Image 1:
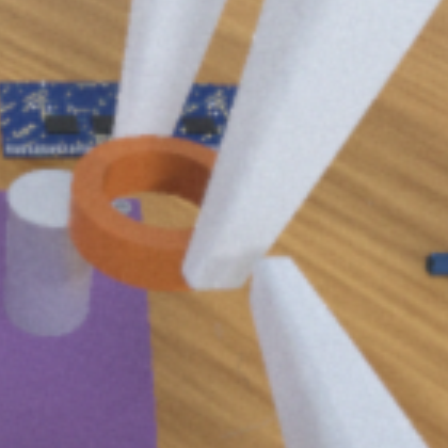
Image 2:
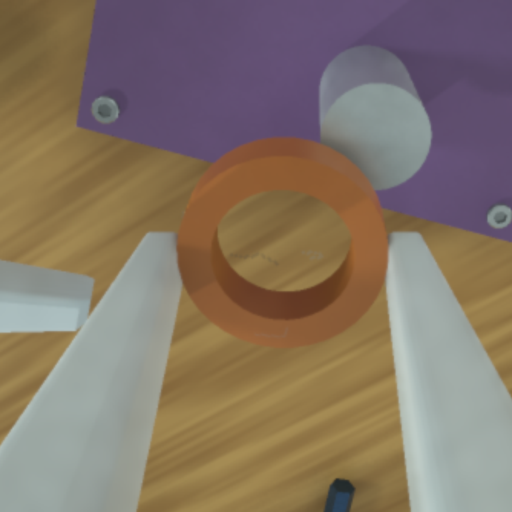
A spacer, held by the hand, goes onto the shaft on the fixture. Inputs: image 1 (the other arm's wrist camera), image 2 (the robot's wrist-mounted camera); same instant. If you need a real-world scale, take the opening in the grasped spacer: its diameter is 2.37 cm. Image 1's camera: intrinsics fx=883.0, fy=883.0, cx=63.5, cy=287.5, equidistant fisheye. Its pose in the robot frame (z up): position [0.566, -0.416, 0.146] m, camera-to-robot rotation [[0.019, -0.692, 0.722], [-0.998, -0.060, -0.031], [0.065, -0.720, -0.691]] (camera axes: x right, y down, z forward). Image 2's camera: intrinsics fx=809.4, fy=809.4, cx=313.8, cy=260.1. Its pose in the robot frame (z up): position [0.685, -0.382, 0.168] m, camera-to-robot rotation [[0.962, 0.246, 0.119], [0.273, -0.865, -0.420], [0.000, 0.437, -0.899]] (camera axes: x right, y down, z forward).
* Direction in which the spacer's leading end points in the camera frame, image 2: [0.00, -0.44, 0.90]
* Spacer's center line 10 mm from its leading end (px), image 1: x=164, y=188
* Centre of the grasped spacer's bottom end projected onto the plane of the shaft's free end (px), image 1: x=156, y=236
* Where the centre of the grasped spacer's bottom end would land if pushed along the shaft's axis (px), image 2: x=285, y=228
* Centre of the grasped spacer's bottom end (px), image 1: x=157, y=230
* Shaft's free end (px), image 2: x=375, y=138
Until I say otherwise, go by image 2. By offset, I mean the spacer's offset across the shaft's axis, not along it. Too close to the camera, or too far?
Too far.
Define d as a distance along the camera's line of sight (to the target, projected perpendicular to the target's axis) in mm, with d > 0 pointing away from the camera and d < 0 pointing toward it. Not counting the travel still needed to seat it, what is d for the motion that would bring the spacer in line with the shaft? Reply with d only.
-15.6
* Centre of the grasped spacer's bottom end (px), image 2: x=284, y=232
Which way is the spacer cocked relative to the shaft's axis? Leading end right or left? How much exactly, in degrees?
0°
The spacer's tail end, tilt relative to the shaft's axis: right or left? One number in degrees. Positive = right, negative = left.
0
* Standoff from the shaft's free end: 1.7 mm
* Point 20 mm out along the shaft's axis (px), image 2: x=385, y=179
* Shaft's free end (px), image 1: x=54, y=197
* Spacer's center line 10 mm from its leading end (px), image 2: x=282, y=256
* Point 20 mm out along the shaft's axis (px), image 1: x=60, y=113
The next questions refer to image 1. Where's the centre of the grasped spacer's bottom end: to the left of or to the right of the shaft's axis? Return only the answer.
Right
